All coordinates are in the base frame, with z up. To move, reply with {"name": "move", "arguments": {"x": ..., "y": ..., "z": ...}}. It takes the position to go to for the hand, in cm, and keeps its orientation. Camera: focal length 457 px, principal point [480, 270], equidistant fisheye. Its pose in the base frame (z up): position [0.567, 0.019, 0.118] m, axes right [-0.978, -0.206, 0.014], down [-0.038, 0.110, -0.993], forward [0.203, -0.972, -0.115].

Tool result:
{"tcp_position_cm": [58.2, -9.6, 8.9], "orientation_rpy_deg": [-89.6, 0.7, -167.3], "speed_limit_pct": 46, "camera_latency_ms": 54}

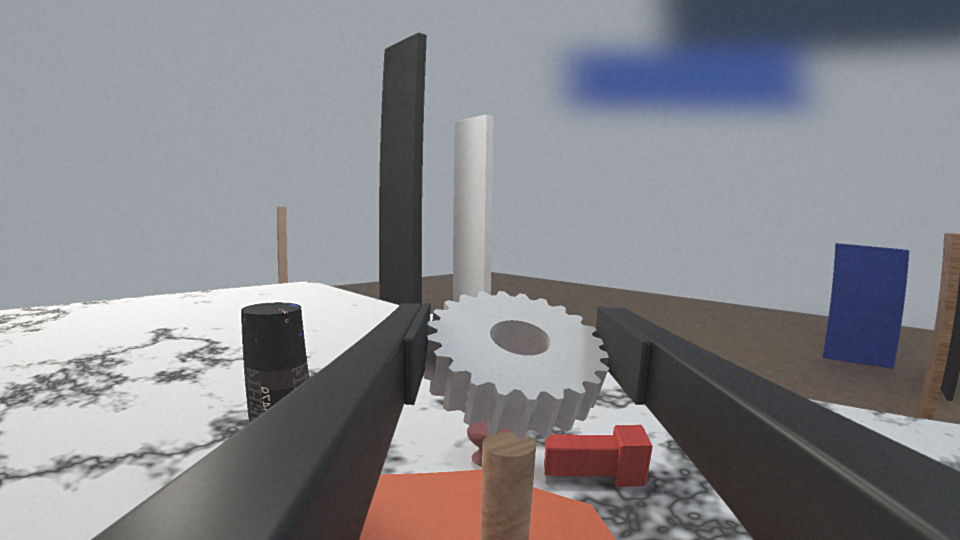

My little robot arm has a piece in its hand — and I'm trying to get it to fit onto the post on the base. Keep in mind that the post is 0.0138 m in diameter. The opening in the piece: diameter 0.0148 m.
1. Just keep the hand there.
{"name": "move", "arguments": {"x": 58.2, "y": -9.6, "z": 8.9}}
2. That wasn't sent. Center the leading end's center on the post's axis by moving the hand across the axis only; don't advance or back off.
{"name": "move", "arguments": {"x": 58.1, "y": -9.3, "z": 8.9}}
